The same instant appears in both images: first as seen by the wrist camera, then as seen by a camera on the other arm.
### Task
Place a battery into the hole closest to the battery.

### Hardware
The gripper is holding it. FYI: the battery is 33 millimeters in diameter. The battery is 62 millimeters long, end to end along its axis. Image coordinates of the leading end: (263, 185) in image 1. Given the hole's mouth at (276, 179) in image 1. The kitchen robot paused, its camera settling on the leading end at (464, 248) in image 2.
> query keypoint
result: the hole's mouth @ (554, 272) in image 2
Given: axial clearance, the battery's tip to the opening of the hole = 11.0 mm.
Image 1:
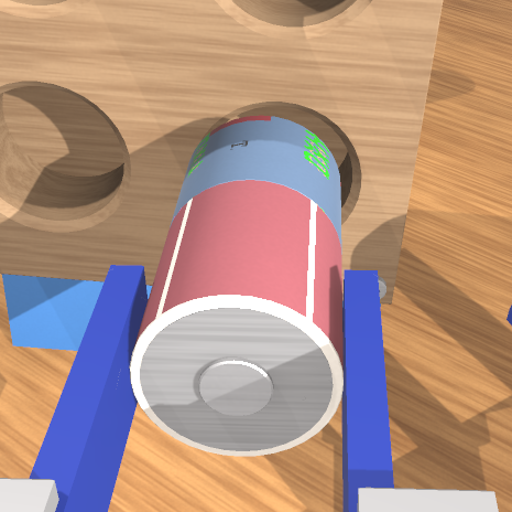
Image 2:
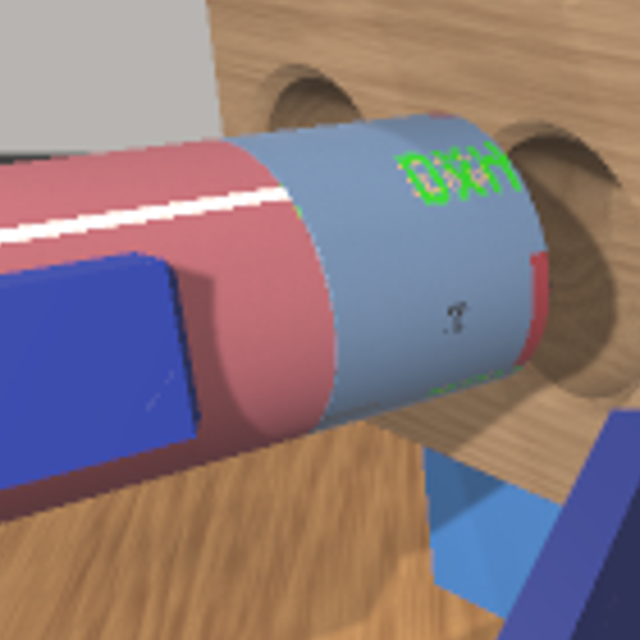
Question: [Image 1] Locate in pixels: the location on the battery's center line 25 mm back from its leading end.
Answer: (254, 251)
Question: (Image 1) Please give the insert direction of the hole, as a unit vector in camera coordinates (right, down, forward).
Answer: [0.03, -0.56, 0.83]
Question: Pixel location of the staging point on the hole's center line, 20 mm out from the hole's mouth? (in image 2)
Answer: (412, 305)
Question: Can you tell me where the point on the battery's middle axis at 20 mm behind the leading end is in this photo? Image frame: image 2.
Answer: (305, 280)
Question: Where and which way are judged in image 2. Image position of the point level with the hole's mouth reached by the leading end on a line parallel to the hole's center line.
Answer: (539, 232)
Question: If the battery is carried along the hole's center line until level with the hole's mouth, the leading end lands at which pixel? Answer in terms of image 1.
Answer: (267, 160)
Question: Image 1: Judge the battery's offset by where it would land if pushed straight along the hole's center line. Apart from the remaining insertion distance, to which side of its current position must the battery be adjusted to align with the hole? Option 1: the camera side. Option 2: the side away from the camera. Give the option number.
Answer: 2
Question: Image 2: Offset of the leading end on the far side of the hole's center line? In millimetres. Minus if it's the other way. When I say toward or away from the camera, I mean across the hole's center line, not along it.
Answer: 1
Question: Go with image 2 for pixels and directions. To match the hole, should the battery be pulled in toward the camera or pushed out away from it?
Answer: Pulled in
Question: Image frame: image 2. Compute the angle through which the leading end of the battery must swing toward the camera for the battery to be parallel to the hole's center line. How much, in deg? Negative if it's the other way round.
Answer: 0
